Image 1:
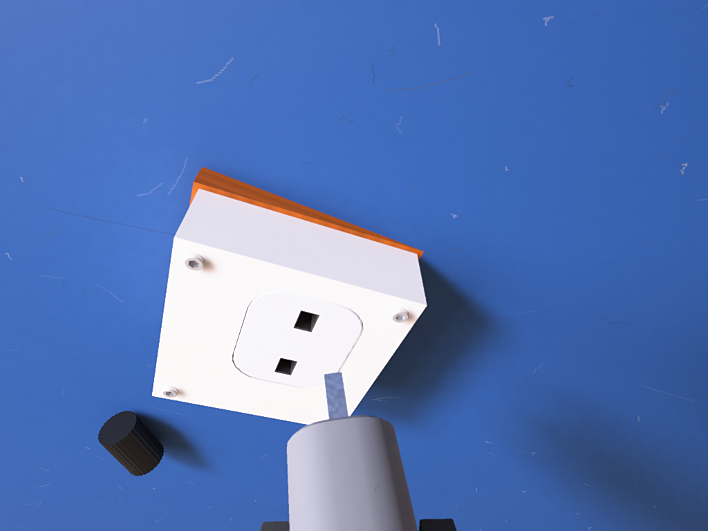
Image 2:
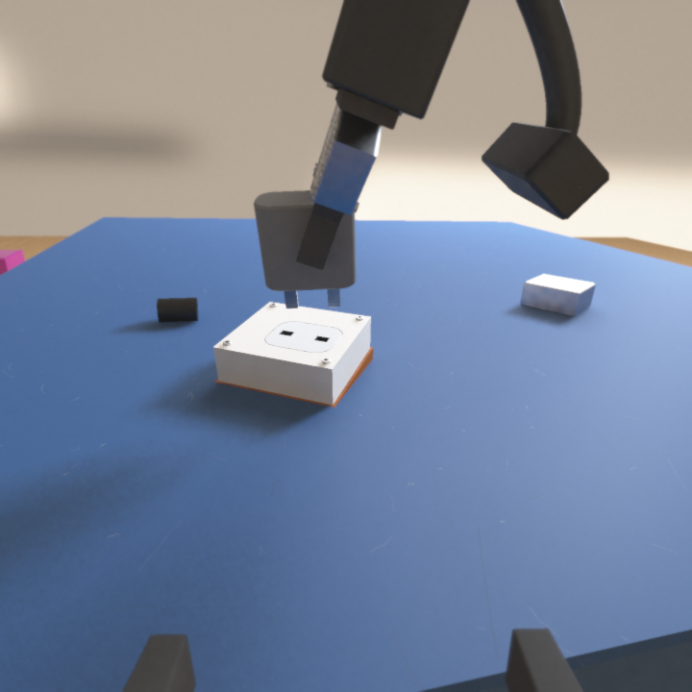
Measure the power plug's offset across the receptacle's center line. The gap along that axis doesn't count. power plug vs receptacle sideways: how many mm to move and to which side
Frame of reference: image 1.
11.6 mm, left

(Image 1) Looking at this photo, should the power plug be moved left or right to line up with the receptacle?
It should be moved left.

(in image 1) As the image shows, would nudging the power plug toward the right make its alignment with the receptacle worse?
Yes

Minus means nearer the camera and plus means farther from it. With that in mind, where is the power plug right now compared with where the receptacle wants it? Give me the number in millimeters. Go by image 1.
-8.0 mm

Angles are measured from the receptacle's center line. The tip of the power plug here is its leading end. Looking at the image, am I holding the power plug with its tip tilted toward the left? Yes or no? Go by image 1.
Yes

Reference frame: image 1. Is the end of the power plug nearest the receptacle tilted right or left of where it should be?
left

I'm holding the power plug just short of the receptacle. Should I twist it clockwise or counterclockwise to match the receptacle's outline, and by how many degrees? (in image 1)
Clockwise, 21 degrees.
